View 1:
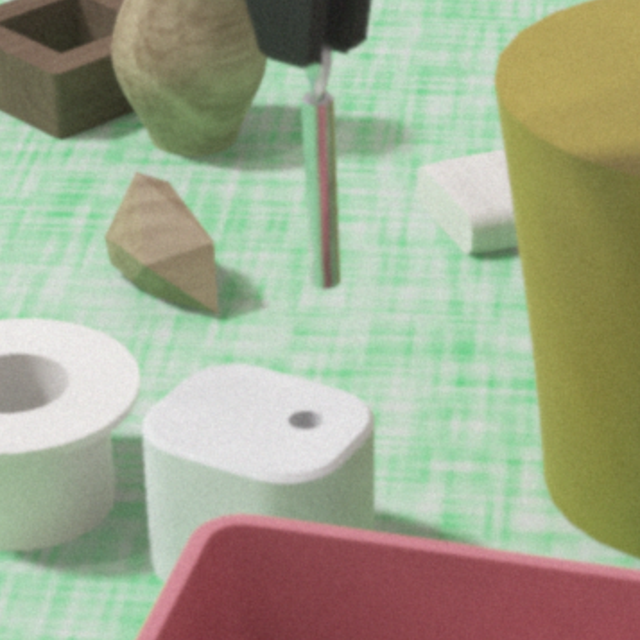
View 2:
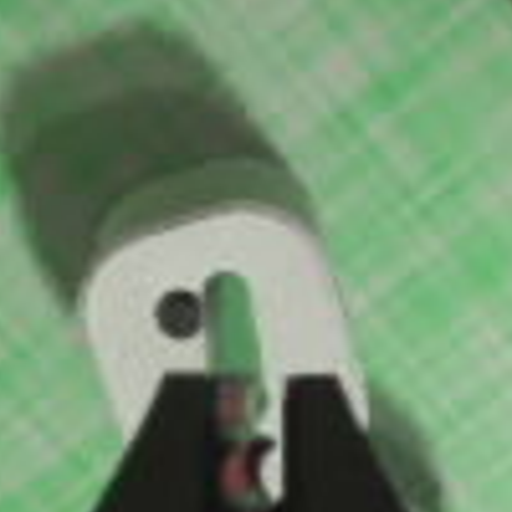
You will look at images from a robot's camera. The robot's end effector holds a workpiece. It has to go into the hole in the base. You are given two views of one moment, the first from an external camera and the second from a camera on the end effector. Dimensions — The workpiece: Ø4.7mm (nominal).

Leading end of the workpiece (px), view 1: [325, 283]
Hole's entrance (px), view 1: [305, 420]
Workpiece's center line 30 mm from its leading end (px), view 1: [318, 104]
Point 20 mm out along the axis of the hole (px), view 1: [304, 314]
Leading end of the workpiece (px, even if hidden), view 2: [226, 294]
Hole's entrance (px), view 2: [180, 314]
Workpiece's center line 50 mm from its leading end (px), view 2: [247, 497]
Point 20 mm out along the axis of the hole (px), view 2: [172, 367]
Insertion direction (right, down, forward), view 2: [0.03, -0.36, 0.93]
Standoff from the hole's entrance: 32 mm
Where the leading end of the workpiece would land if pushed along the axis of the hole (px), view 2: [230, 219]
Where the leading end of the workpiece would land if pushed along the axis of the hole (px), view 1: [327, 459]
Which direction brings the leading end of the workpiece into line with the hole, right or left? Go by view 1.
Left
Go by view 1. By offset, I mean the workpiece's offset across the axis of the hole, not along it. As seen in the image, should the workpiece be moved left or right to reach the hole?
Left
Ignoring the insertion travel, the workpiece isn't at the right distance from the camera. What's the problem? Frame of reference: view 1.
It's too close to the camera.
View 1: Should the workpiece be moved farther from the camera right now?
Yes
